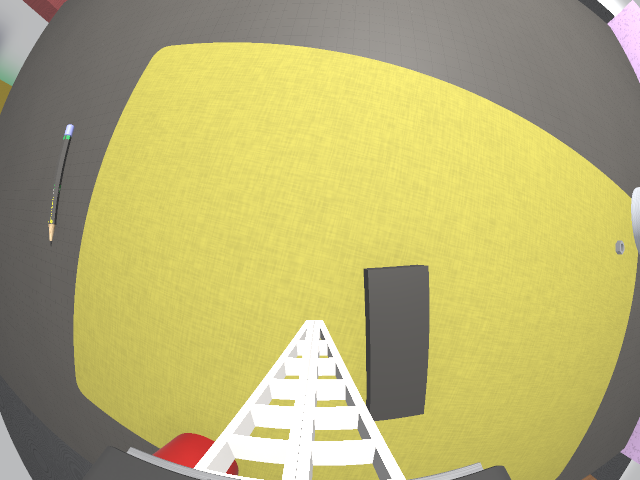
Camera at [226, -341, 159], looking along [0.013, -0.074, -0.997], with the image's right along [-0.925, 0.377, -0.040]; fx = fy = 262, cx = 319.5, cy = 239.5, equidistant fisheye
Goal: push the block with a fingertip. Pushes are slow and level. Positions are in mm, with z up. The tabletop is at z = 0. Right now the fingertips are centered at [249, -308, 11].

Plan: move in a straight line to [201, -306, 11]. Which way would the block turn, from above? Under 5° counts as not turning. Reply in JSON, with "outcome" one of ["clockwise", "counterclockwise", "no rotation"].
{"outcome": "clockwise"}
